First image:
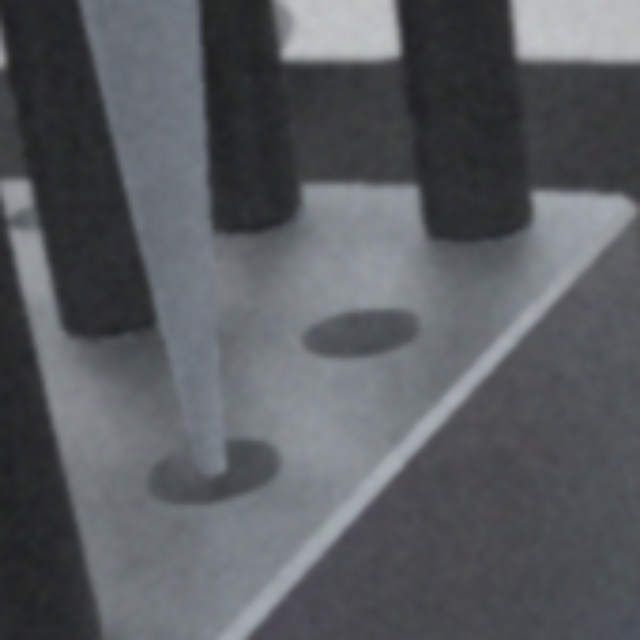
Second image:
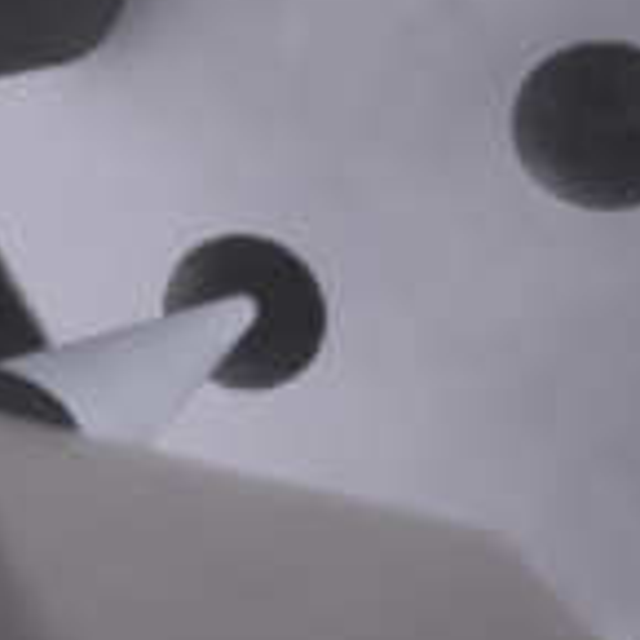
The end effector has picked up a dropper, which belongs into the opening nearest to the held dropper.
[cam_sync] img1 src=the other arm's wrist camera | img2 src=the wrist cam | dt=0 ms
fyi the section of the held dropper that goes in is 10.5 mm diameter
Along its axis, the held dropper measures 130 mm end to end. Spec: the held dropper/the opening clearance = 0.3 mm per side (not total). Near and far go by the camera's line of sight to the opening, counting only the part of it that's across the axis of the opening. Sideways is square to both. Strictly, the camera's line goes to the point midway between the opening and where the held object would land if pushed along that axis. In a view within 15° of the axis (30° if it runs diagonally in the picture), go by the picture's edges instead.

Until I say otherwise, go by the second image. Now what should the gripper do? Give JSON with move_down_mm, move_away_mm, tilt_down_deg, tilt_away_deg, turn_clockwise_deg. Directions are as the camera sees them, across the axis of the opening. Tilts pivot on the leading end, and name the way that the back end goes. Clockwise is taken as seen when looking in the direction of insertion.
{"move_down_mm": 0.2, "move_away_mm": 0.0, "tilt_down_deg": -1, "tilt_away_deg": -1, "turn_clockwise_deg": 0}
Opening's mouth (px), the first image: (214, 470)
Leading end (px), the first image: (212, 469)
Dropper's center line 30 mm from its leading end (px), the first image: (154, 102)
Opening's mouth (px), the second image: (243, 312)
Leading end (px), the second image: (241, 310)
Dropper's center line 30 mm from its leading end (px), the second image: (113, 392)
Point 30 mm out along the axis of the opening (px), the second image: (120, 381)
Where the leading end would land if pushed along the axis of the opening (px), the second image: (241, 309)
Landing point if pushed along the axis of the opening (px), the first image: (212, 471)
